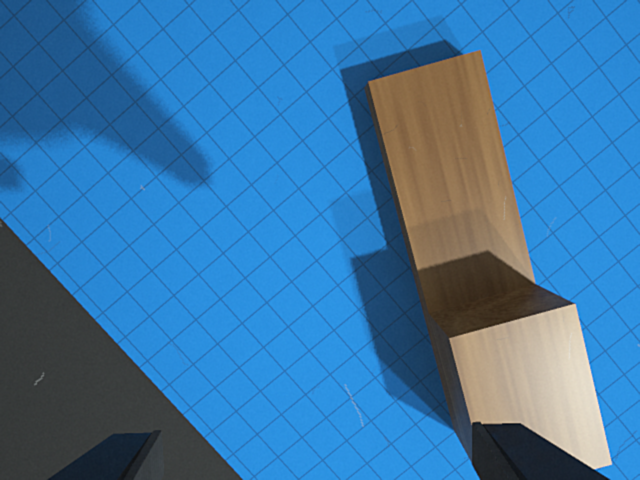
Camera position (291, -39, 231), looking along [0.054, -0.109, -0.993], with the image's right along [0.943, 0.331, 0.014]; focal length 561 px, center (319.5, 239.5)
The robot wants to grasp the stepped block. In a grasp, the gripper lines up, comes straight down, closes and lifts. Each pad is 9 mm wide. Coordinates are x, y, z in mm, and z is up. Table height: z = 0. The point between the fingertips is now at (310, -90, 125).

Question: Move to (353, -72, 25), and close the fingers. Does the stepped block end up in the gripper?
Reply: No.

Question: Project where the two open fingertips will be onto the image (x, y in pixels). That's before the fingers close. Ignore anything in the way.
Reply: (358, 310) and (520, 306)

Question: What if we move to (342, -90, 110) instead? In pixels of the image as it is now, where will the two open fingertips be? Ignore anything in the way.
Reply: (316, 460) and (581, 452)

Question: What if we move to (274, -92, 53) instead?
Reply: (115, 312) and (304, 307)

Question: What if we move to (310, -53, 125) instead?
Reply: (222, 274) and (542, 267)
